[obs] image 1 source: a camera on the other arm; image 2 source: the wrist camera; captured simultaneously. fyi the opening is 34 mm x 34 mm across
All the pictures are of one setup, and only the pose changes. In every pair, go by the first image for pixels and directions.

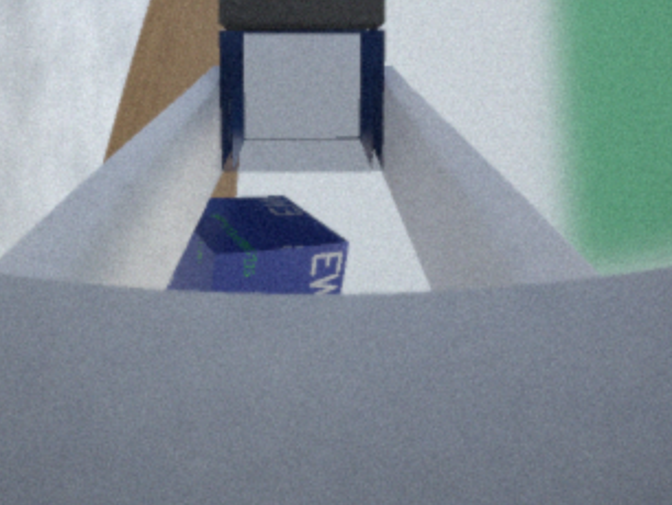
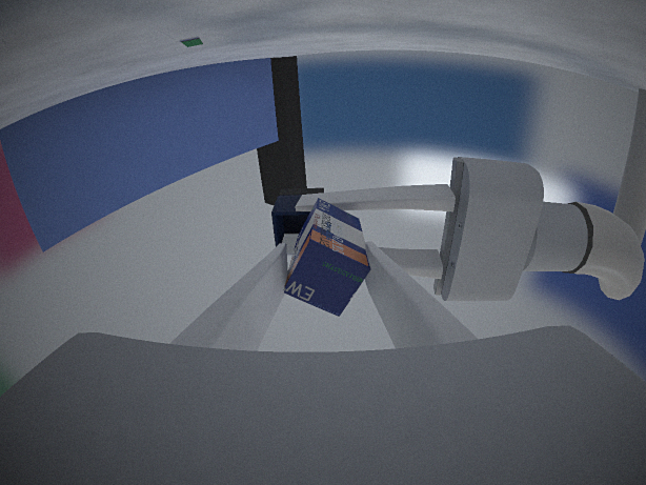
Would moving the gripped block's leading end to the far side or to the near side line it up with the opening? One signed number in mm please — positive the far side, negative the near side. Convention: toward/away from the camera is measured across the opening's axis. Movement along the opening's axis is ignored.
23.0

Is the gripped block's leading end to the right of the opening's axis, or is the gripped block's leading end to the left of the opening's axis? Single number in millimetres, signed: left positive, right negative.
12.4

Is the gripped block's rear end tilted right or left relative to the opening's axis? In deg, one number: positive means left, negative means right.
7.5

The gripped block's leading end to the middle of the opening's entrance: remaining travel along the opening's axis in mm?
10.8 mm

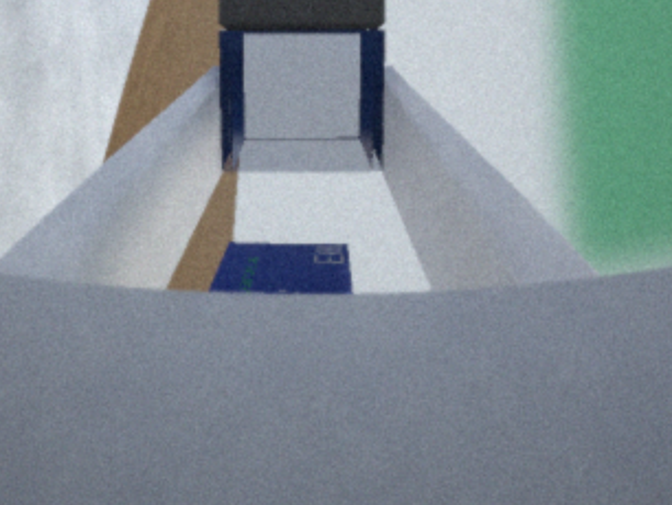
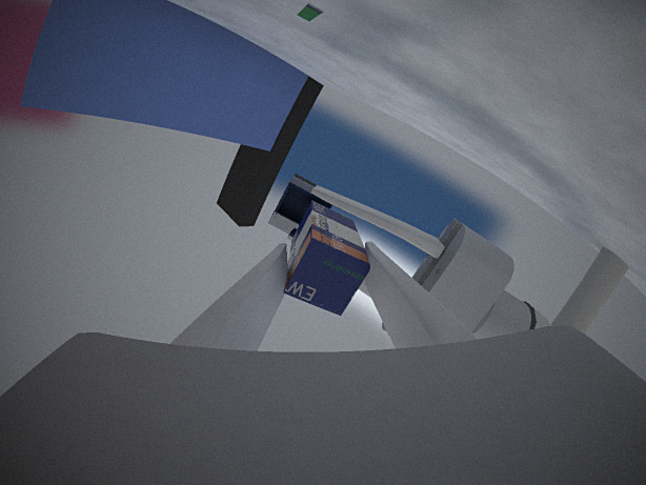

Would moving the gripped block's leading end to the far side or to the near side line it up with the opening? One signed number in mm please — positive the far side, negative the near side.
18.2

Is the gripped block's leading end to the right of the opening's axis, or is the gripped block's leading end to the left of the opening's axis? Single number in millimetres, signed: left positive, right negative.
4.9

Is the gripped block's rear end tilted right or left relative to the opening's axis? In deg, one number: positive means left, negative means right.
0.6

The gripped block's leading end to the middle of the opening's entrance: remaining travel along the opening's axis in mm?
25.0 mm

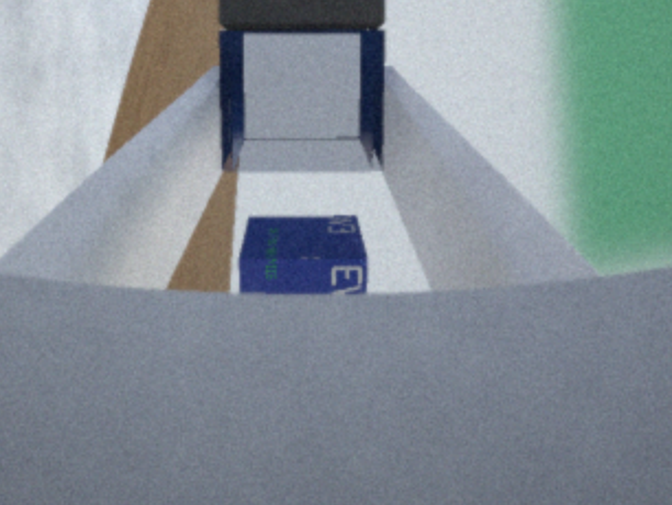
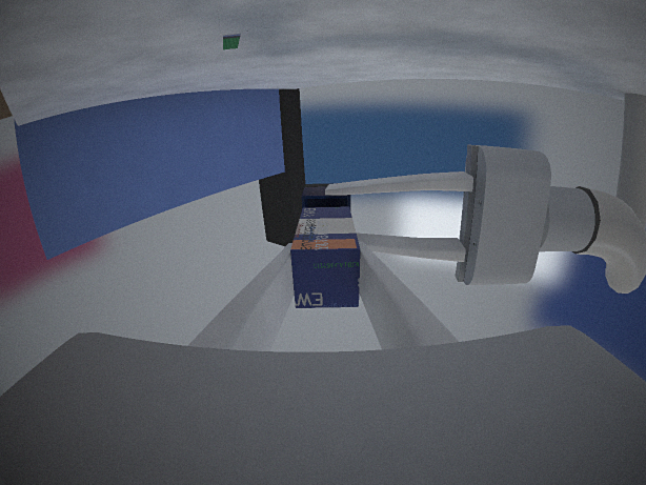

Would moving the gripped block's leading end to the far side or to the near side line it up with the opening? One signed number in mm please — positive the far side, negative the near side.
0.0

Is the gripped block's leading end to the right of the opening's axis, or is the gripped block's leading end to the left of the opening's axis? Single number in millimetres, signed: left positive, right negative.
0.0

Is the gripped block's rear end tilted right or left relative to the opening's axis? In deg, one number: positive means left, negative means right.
0.0

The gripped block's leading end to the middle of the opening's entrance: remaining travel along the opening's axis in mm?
24.0 mm

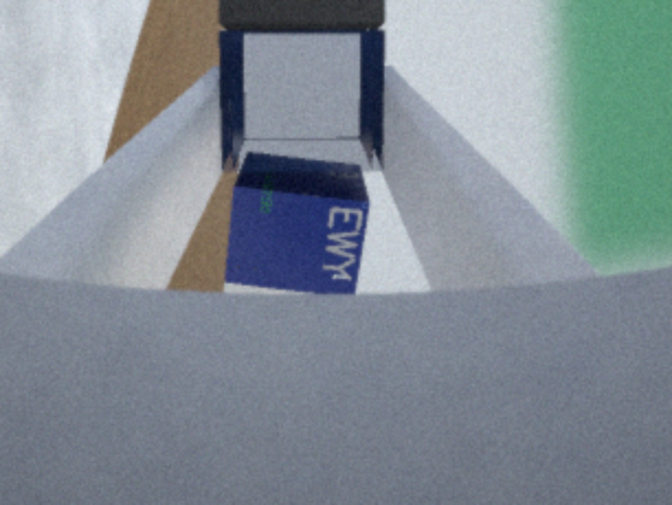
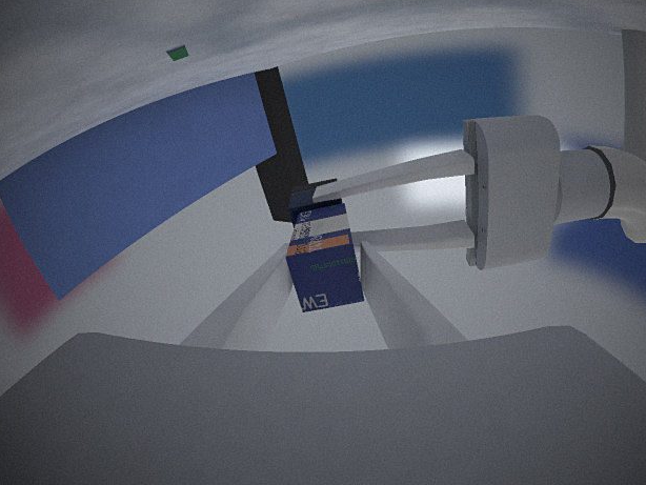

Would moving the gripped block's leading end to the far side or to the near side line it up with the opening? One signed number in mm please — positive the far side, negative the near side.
4.7

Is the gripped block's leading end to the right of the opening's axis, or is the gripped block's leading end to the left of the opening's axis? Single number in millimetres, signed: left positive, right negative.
-0.2

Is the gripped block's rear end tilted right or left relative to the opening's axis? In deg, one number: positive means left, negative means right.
7.1

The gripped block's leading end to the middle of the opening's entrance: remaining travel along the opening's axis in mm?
4.7 mm

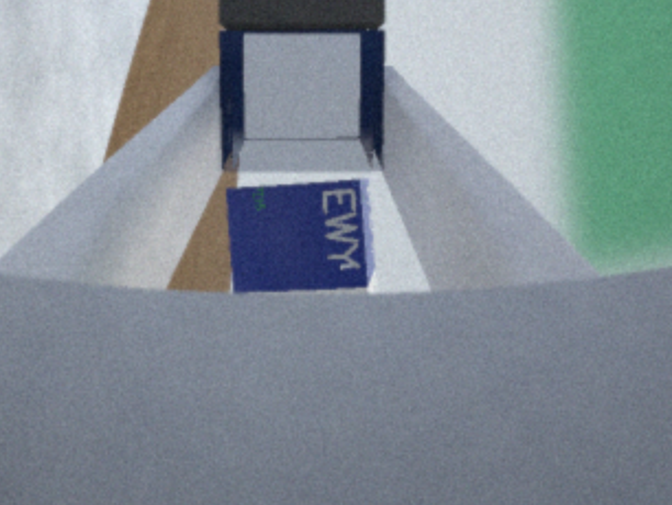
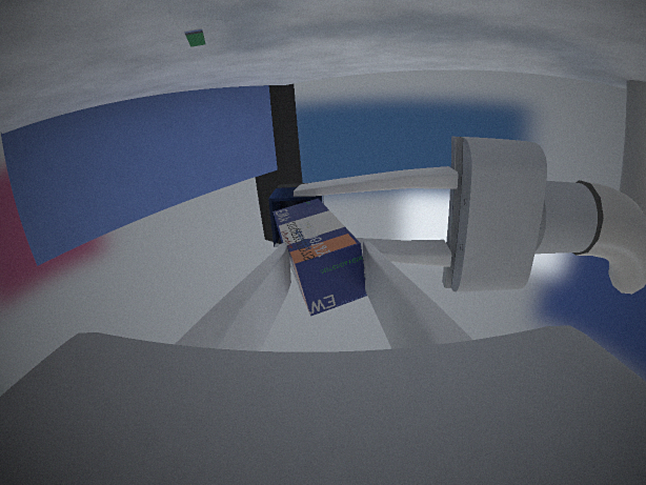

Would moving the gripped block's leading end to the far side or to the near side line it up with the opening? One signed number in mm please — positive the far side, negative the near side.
3.8

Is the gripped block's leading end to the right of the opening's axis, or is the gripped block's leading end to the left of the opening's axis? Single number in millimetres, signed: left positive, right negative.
-0.1

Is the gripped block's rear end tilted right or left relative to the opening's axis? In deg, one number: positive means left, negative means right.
-3.7

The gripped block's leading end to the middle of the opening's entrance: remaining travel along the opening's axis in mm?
7.5 mm
